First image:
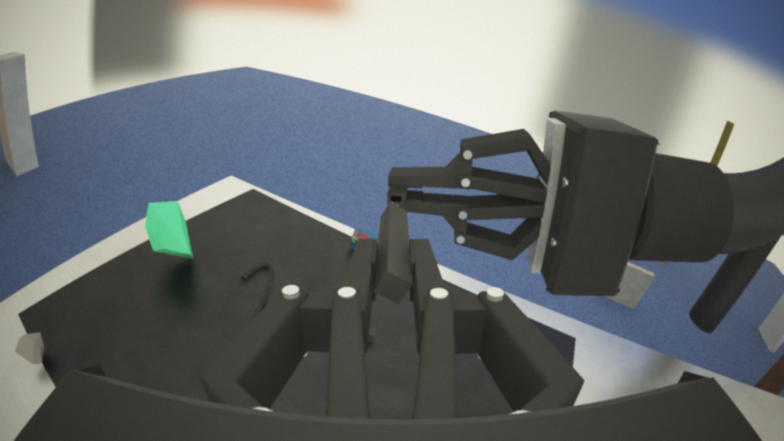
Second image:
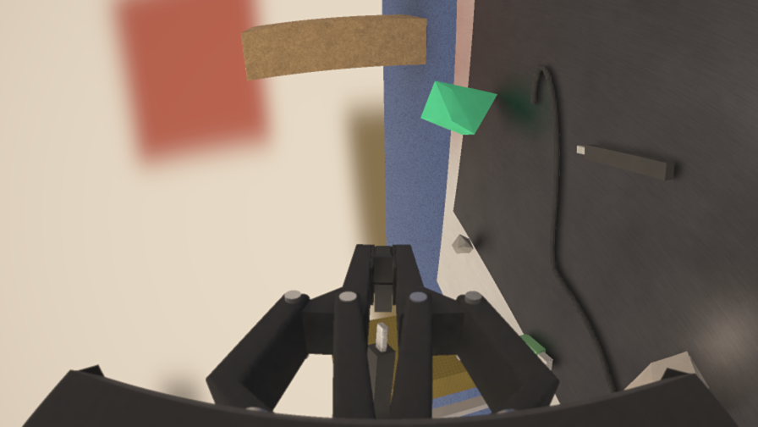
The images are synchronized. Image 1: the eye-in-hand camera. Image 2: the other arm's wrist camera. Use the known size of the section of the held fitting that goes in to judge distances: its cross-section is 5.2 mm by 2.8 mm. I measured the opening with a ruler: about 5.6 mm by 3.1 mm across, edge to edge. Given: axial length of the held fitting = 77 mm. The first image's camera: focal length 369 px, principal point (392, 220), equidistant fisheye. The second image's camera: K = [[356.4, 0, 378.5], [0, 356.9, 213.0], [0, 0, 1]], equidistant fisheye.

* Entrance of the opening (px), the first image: (395, 199)
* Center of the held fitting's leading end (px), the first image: (393, 205)
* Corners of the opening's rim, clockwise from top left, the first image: (390, 196), (401, 196), (401, 202), (390, 201)
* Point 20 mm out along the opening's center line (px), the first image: (391, 214)
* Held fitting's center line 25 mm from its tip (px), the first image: (393, 224)
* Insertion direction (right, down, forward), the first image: [0.12, -0.42, 0.90]
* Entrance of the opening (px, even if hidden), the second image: (383, 305)
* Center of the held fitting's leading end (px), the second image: (382, 325)
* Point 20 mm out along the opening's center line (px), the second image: (382, 345)
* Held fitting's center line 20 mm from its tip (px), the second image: (379, 365)
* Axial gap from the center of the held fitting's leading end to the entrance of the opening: 9.6 mm
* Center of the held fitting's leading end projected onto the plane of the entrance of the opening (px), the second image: (382, 305)
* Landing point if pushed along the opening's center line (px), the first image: (395, 198)
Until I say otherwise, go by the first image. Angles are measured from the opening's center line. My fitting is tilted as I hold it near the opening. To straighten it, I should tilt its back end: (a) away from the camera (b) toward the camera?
a
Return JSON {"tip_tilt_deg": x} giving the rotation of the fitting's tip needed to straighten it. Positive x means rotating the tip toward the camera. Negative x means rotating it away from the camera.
{"tip_tilt_deg": 5}
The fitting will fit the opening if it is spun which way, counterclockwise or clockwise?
counterclockwise
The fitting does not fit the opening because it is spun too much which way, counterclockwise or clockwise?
clockwise
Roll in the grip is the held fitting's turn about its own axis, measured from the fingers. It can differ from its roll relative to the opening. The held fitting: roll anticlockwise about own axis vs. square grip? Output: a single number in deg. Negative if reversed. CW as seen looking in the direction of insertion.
-30
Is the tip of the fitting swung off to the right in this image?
No.
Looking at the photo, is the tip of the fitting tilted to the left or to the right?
To the left.
